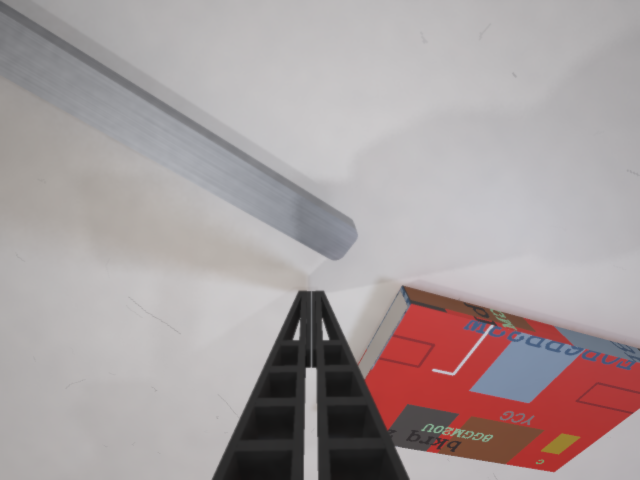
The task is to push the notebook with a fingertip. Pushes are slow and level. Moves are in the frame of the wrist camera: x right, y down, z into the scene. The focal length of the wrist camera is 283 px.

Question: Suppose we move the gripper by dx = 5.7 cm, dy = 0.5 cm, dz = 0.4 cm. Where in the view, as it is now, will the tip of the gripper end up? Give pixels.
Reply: (453, 309)

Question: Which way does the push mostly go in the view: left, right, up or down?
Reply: right

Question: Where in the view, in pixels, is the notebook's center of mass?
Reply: (491, 395)

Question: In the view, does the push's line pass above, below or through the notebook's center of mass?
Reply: Above it

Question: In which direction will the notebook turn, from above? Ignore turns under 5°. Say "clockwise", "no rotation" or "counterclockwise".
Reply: clockwise

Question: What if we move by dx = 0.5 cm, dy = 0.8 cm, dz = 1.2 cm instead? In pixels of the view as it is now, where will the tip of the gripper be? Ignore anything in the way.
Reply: (323, 312)

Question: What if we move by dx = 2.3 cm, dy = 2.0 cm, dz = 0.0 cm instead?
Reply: (370, 349)
